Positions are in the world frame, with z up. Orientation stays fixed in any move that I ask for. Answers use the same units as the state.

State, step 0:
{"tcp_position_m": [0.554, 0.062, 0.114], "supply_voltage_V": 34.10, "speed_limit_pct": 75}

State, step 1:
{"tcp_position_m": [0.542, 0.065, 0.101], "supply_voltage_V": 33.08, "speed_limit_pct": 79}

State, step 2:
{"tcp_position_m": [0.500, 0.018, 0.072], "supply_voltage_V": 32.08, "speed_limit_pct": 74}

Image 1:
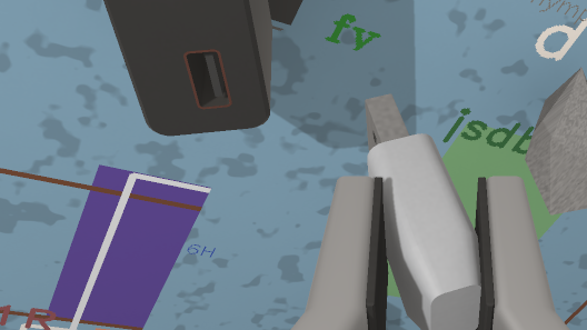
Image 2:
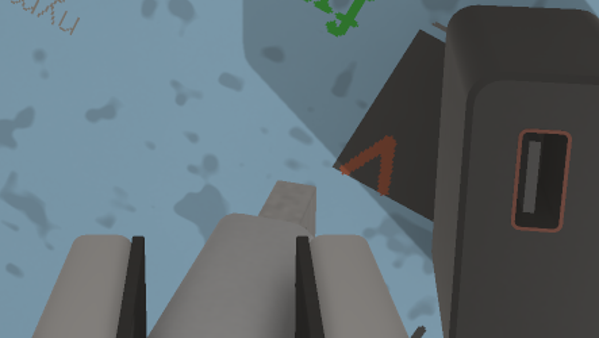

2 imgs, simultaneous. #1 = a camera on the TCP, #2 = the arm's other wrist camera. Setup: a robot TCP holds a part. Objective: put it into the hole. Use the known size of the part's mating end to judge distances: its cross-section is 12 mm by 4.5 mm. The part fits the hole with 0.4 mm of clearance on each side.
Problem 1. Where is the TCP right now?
[0.500, 0.018, 0.072]
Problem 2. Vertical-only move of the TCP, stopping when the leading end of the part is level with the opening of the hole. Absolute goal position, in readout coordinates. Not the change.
[0.500, 0.018, 0.057]
